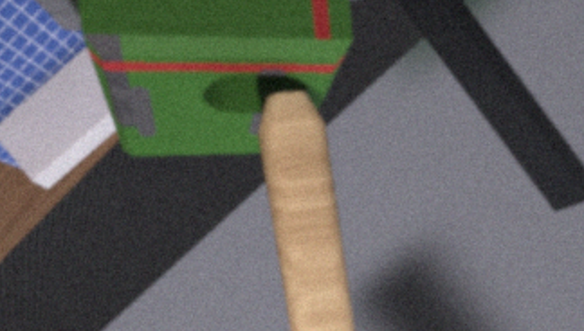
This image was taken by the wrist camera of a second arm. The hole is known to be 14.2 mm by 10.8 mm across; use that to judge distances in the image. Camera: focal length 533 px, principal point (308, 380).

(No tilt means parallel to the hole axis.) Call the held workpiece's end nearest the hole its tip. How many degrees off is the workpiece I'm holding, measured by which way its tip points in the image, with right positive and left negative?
-4°
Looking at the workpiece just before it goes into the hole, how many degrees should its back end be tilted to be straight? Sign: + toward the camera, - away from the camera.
+7°
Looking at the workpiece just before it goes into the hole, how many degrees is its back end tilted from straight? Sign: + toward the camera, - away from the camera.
-7°
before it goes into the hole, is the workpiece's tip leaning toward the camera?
yes
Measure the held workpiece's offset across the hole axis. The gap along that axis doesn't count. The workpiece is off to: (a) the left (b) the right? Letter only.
b
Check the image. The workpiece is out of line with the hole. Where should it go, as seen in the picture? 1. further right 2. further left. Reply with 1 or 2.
2
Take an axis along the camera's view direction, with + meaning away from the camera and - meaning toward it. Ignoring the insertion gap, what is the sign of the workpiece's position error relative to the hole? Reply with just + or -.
-
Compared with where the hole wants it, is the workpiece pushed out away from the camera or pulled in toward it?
Pulled in
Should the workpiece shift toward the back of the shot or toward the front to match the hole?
Toward the back
